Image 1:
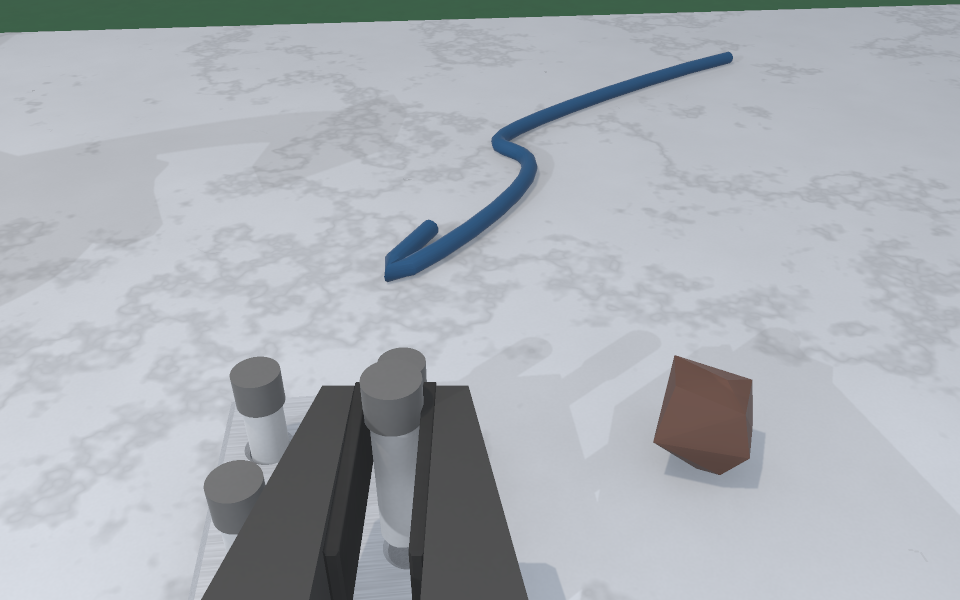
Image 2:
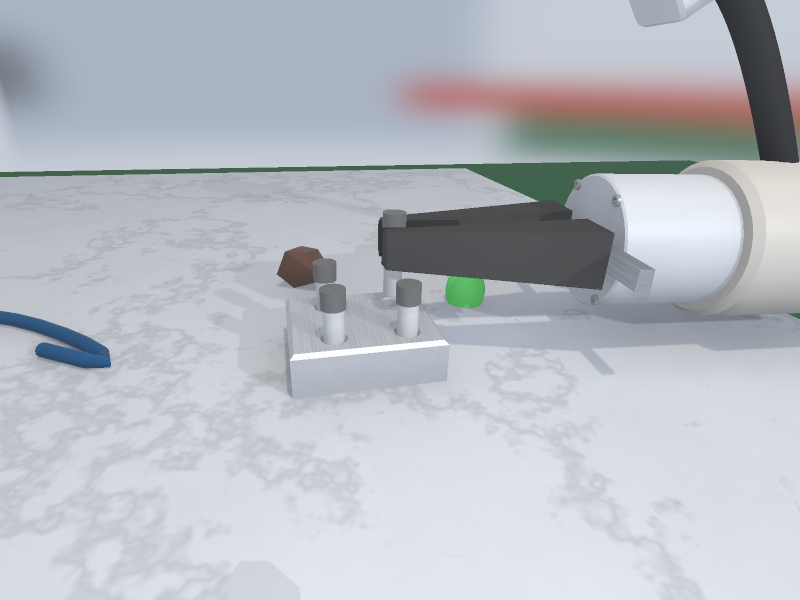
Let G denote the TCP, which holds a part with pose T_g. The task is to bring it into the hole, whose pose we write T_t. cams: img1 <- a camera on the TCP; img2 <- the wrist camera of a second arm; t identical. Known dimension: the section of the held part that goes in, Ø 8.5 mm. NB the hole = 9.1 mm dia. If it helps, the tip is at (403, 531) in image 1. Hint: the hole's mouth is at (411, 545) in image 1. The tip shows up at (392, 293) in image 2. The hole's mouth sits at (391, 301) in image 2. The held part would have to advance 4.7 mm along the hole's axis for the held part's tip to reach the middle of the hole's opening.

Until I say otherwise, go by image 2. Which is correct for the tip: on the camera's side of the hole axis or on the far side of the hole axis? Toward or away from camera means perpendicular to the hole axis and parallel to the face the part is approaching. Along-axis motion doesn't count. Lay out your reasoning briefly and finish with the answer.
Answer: Image 2: tip at (392, 293), hole at (391, 301)
Image 1: tip at (403, 531), hole at (411, 545)
Let g be the gap along the axis, d the offset away from image 2's camera, and s the offset to the right in image 2
s ≈ 0.5 mm
In image 2 it looks 3.7 mm out along the axis: 0.91 g + 0.41 d = 3.7
In image 1 it looks -1.3 mm across the axis (right is positive): 0.97 d - 0.26 s = -1.3
Solving: g = 4.6 mm, d = -1.2 mm
So: camera's side
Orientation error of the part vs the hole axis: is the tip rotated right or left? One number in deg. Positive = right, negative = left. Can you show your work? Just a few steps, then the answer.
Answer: Tip at (392, 293)
30 mm back along its center line: (394, 230)
If it were straight, that would be at (393, 230)
The difference has a component of 0.6 px right
At about 2.3 px/mm, that's 0.6 / 2.3 = 0.3 mm
Its top leans asin(0.3 / 30) = 1° that way, so its tip points left
So: -1
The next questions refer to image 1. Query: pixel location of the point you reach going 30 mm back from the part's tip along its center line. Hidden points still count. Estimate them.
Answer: (393, 415)
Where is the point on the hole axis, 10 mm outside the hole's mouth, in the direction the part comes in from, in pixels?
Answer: (408, 510)
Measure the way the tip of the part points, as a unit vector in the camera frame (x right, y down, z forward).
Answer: [0.00, 0.82, 0.57]
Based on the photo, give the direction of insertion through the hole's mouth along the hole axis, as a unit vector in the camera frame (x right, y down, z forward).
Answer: [0.00, 0.83, 0.56]
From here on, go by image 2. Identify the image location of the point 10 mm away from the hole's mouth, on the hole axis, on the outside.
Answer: (391, 281)
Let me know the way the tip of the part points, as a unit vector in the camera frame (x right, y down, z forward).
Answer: [-0.03, 0.91, 0.41]
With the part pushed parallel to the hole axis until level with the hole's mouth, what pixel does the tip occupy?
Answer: (392, 302)
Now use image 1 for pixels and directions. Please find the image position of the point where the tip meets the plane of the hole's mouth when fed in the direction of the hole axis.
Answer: (404, 547)
